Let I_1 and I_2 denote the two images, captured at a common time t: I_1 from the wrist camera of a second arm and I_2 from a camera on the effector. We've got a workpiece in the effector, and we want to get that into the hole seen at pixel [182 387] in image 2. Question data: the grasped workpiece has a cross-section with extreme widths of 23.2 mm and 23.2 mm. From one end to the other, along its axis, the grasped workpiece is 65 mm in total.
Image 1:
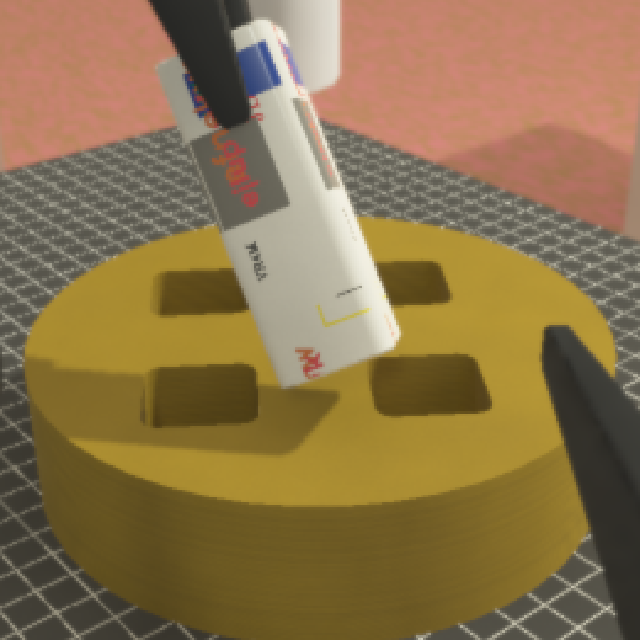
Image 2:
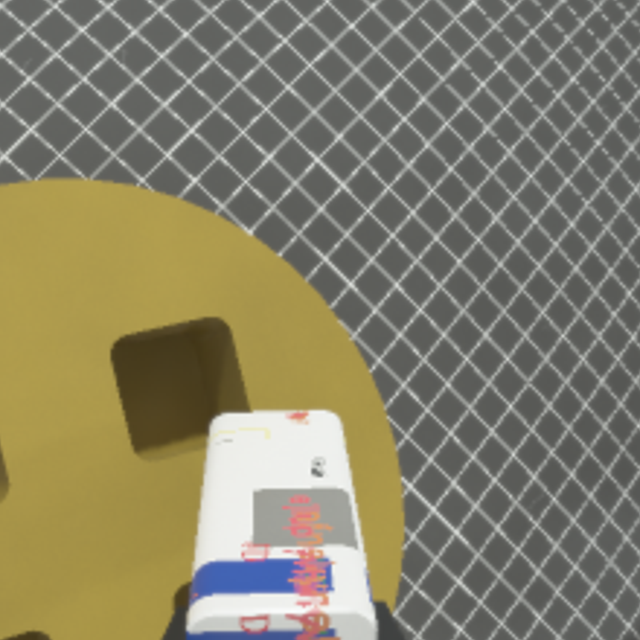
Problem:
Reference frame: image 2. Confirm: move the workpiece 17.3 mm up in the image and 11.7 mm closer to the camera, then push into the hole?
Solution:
No. Tilt the workpiece's rear end 21.6 deg up in the image and 23.9 deg farther from the camera, pivoting on its leading end. Turn it 7.8 deg counterclockwise, as seen from its rear end. Then make that move, and guide it straight in.
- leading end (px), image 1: [343, 362]
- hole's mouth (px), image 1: [427, 383]
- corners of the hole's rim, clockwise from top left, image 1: [363, 357], [473, 352], [496, 412], [377, 417]
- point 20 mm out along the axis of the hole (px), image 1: [431, 298]
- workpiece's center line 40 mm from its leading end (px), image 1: [267, 170]
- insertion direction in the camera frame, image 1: [0.02, 0.88, 0.48]
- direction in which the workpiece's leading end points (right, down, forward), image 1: [0.37, 0.93, 0.05]
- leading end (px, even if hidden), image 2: [276, 471]
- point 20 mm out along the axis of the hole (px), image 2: [216, 378]
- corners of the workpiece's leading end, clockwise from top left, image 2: [211, 415], [339, 411], [339, 524], [217, 528]
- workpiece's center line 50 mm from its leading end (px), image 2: [281, 623]
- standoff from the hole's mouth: 11.8 mm
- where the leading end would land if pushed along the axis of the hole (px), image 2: [254, 471]
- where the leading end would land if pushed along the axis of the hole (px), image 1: [343, 413]
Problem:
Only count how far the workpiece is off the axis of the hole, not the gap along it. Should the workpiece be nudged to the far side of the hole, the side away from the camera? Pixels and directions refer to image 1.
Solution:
Yes
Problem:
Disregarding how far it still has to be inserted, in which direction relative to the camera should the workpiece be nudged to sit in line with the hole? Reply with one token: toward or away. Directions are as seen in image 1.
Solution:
away
